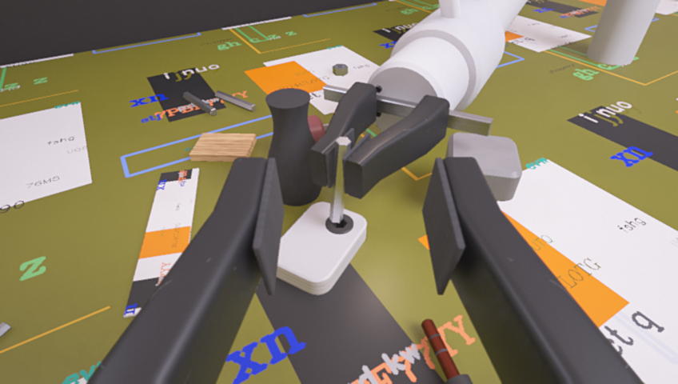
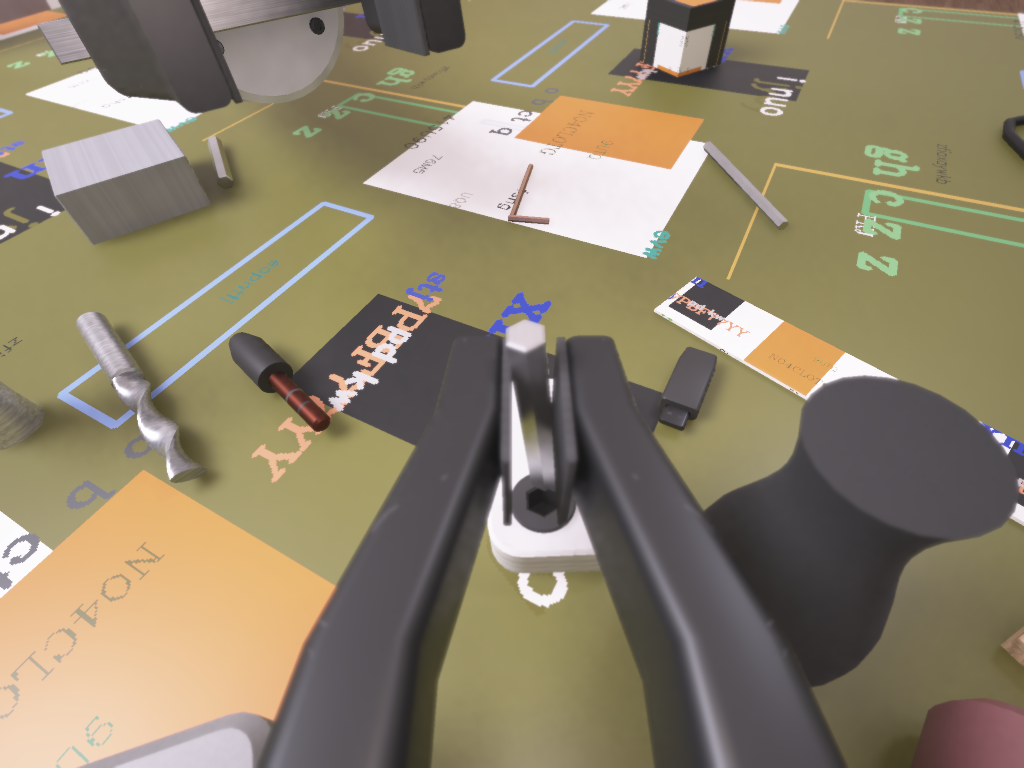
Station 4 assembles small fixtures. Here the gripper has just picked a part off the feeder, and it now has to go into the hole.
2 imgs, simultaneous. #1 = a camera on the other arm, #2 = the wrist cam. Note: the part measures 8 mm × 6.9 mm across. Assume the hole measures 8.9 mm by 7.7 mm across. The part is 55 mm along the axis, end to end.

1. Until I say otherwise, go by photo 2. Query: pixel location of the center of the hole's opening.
[543, 499]
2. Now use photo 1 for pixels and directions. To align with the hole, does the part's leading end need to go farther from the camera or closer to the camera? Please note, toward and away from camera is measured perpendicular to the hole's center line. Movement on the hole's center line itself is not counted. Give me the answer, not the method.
farther
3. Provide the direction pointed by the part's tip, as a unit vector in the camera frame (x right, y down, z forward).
[-0.07, 0.77, 0.64]
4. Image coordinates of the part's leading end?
[335, 218]
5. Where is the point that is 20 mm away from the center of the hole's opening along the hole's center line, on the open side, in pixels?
[339, 197]
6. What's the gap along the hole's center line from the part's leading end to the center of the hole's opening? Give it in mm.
5.6 mm
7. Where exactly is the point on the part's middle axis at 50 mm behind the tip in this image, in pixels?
[342, 148]
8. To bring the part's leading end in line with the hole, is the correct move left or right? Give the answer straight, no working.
right
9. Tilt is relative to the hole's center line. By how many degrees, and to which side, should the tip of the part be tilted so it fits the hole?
5° to the right
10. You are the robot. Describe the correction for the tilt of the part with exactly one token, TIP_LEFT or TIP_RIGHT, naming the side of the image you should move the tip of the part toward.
TIP_RIGHT
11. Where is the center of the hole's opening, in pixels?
[339, 222]
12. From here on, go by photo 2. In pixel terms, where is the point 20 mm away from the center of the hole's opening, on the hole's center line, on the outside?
[543, 459]
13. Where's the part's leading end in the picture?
[544, 478]
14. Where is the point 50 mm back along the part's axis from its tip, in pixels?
[527, 351]
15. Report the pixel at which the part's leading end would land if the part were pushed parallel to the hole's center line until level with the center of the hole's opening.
[544, 488]
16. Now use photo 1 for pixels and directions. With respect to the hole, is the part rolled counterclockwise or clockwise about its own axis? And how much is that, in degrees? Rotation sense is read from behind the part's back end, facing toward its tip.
clockwise, 1°
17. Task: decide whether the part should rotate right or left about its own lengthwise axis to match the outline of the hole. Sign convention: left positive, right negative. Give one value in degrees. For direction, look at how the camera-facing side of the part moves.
-1
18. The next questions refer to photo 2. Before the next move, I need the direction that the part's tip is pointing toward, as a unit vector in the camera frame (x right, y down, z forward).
[0.11, 0.61, 0.78]
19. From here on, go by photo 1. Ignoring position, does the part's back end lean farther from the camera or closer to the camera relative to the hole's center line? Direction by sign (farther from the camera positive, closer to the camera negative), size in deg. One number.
0
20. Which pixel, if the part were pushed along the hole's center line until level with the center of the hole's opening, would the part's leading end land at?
[336, 225]
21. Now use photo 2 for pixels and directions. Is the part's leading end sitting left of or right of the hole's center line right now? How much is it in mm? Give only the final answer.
right, 0.3 mm
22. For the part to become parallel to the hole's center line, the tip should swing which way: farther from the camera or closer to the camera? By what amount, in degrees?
closer, 3°
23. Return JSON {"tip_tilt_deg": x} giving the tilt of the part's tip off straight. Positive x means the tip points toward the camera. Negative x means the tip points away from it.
{"tip_tilt_deg": -3}
